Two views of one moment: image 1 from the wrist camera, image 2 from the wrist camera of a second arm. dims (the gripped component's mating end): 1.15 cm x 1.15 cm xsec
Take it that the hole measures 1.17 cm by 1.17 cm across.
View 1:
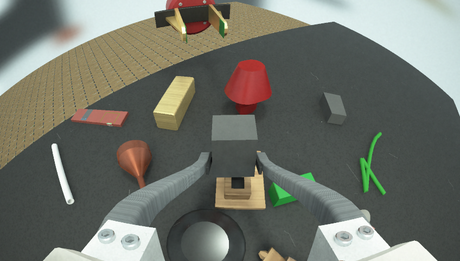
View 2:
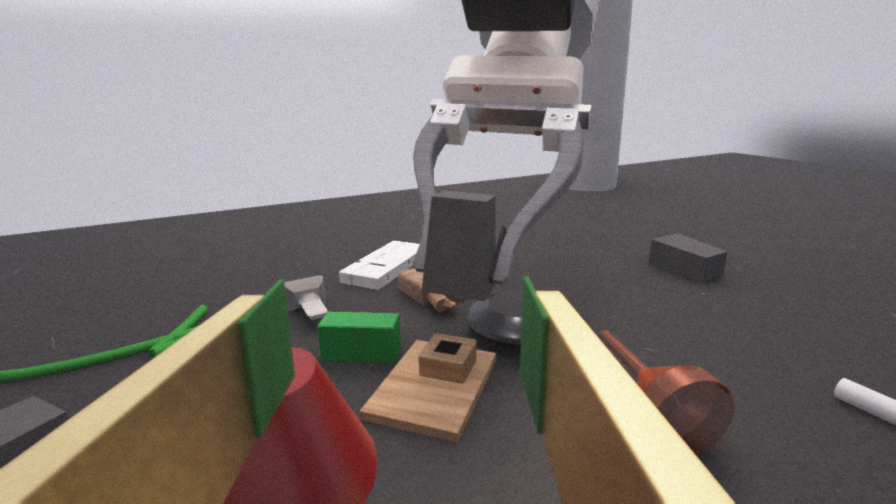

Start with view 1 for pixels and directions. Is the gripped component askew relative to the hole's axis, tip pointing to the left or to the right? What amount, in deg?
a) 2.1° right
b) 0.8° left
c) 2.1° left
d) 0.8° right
a

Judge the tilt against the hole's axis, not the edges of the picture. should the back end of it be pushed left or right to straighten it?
right

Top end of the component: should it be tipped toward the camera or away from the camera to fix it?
away

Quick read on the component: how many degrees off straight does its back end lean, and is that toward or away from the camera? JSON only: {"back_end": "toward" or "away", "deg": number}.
{"back_end": "toward", "deg": 4.5}
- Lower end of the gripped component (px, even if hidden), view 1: x=233, y=167
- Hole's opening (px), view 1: x=237, y=182
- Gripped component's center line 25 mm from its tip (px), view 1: x=233, y=150
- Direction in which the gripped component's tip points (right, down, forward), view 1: [0.00, 0.61, 0.79]
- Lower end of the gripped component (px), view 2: x=458, y=299
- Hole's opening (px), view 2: x=448, y=347
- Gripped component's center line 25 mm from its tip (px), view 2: x=461, y=250
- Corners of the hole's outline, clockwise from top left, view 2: x=441, y=339, x=462, y=343, x=455, y=355, x=433, y=351
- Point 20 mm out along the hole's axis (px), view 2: x=447, y=311
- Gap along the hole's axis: 0.027 m
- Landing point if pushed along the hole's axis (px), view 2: x=459, y=349
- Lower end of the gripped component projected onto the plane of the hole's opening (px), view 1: x=231, y=182
